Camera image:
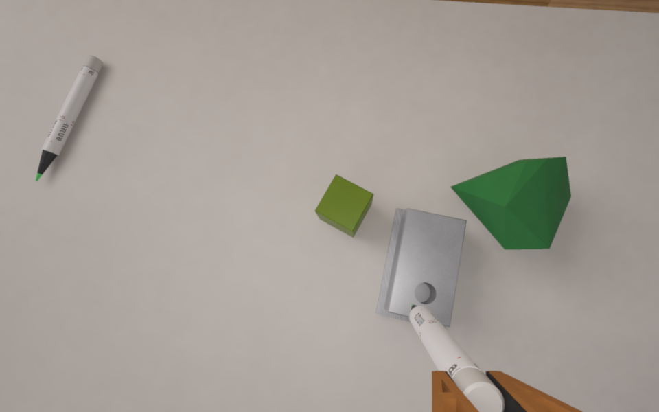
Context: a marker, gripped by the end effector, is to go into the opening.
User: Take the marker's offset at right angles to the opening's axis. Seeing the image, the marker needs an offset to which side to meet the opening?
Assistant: The right
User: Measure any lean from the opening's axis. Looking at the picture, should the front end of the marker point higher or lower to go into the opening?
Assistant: lower
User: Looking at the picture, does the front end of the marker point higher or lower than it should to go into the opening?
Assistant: higher
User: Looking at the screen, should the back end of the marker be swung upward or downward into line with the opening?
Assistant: upward
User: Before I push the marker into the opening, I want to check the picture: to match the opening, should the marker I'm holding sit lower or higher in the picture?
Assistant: higher
